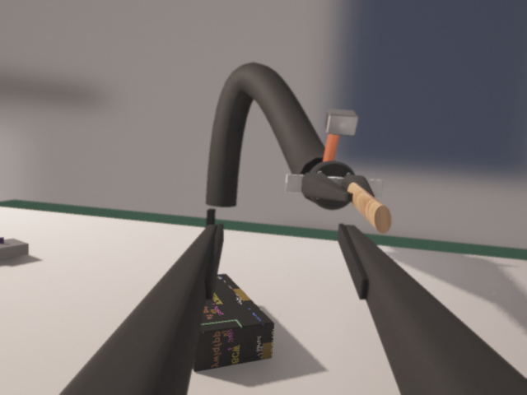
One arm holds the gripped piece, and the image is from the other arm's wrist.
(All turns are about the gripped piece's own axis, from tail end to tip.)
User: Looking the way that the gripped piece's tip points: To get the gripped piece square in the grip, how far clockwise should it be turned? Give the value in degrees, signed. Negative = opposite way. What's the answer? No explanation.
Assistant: -12.0
